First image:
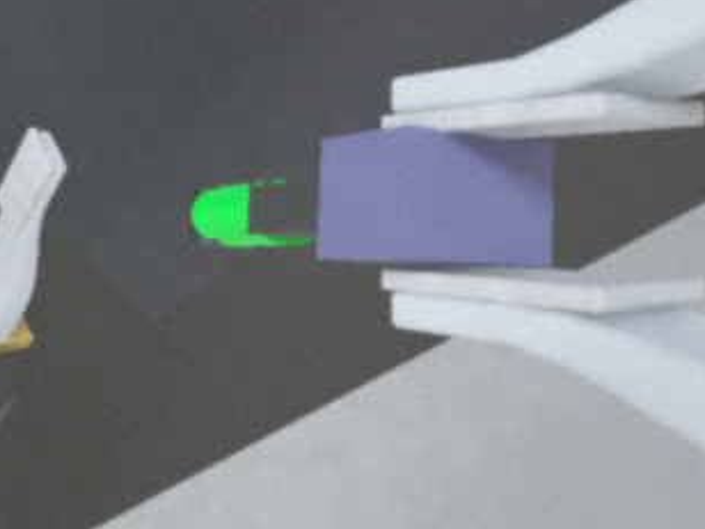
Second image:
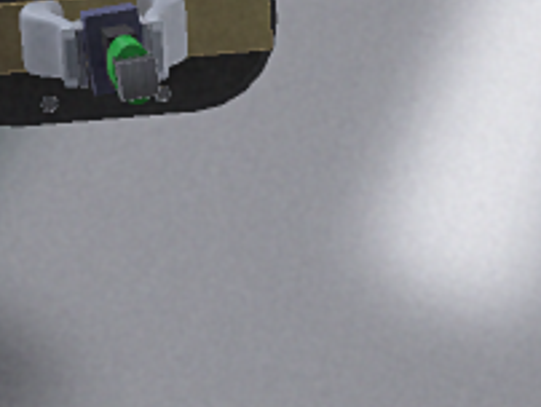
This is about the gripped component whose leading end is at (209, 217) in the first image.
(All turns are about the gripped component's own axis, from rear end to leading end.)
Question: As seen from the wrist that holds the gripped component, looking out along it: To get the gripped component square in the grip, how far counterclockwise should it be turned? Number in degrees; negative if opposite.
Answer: 4
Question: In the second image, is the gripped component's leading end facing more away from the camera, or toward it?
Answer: toward
